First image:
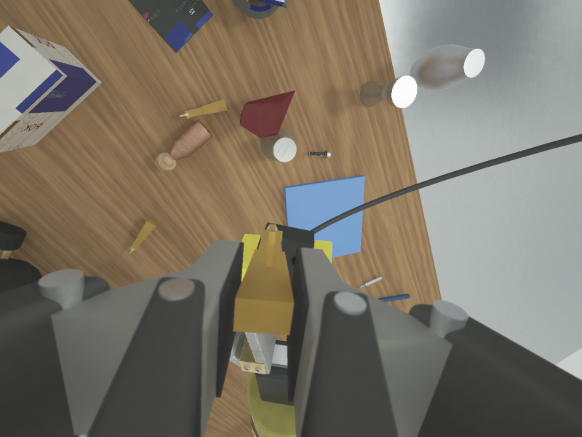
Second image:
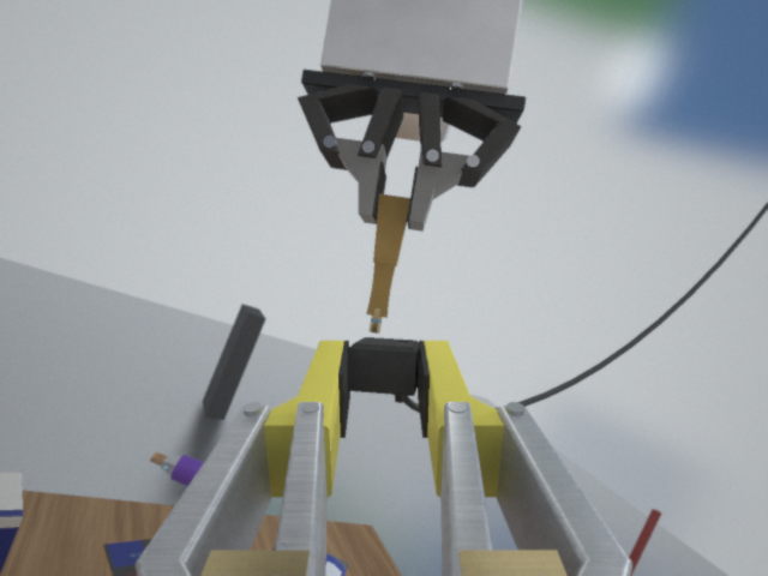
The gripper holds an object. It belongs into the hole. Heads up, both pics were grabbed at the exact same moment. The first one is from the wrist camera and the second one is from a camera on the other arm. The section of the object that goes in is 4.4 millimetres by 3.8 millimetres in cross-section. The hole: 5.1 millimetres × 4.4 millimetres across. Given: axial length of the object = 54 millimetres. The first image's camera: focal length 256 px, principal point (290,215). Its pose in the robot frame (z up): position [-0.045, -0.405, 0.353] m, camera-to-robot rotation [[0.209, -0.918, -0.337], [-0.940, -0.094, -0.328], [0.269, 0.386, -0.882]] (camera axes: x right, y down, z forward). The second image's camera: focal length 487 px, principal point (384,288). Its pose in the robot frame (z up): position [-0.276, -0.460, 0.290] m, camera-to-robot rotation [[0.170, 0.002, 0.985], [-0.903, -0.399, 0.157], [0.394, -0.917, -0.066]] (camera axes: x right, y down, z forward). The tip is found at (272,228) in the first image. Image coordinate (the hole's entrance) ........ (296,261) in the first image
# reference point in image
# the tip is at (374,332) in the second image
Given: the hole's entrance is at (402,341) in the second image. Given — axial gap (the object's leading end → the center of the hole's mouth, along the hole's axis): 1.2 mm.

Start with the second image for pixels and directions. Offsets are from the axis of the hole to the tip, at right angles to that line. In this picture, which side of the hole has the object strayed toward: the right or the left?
It has strayed toward the left.
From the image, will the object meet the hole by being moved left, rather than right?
No
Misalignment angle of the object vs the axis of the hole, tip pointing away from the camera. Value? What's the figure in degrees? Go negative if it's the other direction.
-2
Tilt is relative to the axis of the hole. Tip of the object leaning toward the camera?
Yes
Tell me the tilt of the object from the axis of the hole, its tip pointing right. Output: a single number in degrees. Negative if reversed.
-6
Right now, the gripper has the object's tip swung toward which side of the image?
Left
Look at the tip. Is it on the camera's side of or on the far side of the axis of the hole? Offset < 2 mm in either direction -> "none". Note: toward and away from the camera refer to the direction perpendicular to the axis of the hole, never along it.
Far side
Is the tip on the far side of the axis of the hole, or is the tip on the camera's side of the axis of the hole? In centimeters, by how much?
1.52 cm to the far side
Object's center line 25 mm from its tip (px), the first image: (269,255)
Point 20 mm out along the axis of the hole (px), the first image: (292,288)
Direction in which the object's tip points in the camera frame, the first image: [-0.03, -0.30, 0.95]
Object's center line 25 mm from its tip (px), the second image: (384,270)
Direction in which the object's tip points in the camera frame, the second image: [-0.16, 0.99, -0.02]
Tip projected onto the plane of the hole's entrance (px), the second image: (374,335)
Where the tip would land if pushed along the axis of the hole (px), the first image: (272,227)
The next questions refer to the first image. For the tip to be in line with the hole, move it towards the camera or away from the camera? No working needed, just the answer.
Away
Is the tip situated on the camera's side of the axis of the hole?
Yes
